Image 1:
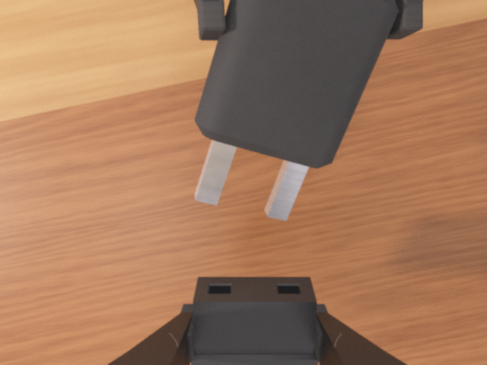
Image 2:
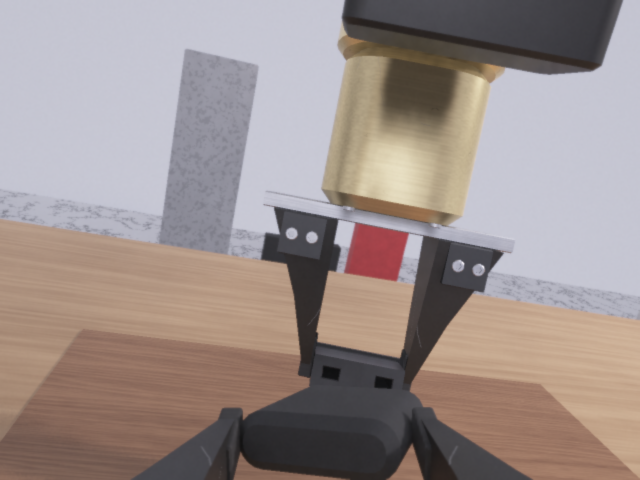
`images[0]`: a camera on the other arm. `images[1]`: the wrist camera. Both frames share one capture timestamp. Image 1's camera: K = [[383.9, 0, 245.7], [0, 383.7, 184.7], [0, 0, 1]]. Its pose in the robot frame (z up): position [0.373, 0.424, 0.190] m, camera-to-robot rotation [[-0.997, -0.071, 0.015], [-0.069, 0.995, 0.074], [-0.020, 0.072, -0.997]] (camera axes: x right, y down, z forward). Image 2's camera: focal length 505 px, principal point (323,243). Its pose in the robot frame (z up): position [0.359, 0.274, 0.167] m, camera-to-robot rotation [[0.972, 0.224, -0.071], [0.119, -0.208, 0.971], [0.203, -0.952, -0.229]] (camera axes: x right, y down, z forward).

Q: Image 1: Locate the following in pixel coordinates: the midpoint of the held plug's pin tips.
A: (240,209)
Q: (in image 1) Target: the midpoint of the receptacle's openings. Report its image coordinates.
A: (254,288)
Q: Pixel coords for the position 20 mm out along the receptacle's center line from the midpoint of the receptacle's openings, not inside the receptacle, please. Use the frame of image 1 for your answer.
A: (254,232)
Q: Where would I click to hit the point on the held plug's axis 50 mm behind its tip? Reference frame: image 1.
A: (304,37)
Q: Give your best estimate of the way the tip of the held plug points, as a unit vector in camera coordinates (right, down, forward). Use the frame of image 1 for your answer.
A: [-0.32, 0.89, 0.33]
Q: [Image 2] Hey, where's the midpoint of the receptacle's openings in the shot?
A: (357,378)
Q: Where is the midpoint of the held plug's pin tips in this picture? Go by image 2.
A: (374,397)
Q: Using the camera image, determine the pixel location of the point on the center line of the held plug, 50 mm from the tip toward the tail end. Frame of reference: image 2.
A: (331,431)
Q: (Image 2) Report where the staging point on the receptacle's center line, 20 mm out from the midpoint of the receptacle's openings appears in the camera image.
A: (360,390)
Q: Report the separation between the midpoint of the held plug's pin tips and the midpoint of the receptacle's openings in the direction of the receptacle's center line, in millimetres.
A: 27.7 mm
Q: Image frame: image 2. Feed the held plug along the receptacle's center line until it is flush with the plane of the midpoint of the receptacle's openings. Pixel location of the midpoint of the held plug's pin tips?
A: (367,380)
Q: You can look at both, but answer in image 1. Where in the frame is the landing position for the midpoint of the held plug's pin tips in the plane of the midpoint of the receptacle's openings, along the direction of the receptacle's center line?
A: (241,288)
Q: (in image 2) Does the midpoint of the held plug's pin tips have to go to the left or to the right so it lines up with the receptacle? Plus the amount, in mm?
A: Left, 4.1 mm
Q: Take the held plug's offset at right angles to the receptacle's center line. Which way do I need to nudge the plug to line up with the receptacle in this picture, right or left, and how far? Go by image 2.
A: Left, 4.1 mm
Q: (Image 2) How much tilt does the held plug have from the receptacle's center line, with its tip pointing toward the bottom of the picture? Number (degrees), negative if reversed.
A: +4
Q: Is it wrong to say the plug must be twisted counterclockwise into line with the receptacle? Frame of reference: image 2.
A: Yes
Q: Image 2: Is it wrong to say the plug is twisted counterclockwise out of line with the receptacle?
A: No
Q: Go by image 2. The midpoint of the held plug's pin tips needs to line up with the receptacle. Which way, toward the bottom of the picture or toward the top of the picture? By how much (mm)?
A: Up, 0.7 mm
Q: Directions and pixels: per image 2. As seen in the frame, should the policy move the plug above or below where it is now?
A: Above
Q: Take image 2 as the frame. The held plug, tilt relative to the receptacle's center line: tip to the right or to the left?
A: Right
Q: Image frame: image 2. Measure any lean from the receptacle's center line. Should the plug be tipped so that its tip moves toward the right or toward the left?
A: Its tip should move toward the left.
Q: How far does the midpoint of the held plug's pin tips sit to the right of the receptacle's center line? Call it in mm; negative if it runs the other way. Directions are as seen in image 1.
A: -4.1
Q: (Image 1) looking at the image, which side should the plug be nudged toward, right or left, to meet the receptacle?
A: right
